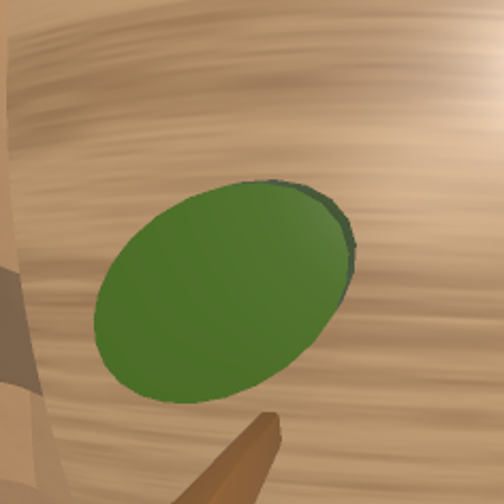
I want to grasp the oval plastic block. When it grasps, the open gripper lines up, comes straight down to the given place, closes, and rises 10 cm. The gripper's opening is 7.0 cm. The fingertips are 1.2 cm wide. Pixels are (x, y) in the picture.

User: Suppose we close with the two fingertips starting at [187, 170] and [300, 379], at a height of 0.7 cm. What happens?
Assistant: It's held firmly, and lifts cleanly.
